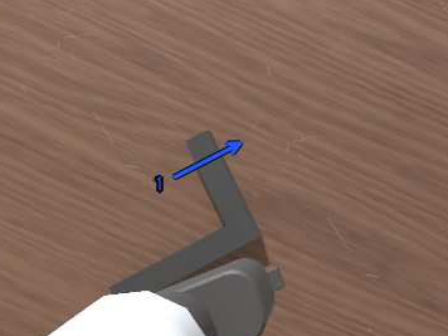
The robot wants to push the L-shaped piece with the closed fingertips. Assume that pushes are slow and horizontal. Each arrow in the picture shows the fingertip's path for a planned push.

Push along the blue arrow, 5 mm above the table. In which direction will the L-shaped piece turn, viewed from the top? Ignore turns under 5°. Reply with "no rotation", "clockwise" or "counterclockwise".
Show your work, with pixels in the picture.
The push goes from (175, 176) to (239, 143).
In the picture, it goes mostly right.
The center of mass is at (199, 228).
The push's line passes above the center of mass.
Pushing right, above the center of mass, turns it clockwise.
Answer: clockwise
